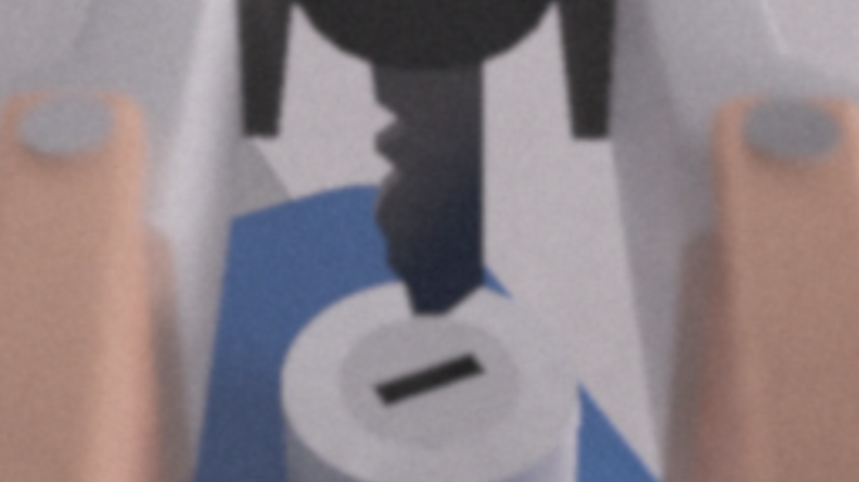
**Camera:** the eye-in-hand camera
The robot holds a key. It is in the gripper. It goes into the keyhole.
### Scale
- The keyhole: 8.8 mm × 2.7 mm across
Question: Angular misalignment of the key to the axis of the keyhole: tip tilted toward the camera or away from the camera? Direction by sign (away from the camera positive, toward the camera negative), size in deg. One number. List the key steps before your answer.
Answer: Tip at (428, 307)
20 mm back along its center line: (425, 88)
If it were straight, that would be at (425, 88)
The difference has a component of 0.0 px away from the camera
At about 8.25 px/mm, that's 0.0 / 8.25 = 0.0 mm
Its back end leans asin(0.0 / 20) = 0° that way
So: 0

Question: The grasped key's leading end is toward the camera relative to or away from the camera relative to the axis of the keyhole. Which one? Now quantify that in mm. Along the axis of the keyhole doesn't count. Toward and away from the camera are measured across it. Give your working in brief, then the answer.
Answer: Tip at (428, 307), keyhole at (429, 379)
Gap along the axis ≈ 8.6 mm
Pushed straight in, it lands at (429, 393)
Its miss has a component of 13.4 px toward the camera
Scale that way ≈ 9.24 px/mm
Offset = 13.4 / 9.24 = 1.5 mm
So: toward, 1.5 mm

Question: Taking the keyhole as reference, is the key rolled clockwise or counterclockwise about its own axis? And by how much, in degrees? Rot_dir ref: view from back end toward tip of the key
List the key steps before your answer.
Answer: Across its tip, its midline runs from (412, 307) to (445, 308)
Matched to the keyhole, that would run from (413, 312) to (443, 303)
So it's rolled about 26° clockwise
So: clockwise, 26°

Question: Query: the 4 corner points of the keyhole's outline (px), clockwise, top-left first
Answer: (370, 386), (471, 351), (487, 373), (385, 408)

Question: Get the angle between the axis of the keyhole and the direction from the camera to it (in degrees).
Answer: 46°

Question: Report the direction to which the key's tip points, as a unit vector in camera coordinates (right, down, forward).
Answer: [0.04, 0.88, 0.48]

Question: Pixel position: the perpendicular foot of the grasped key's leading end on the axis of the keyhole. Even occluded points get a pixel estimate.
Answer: (428, 294)
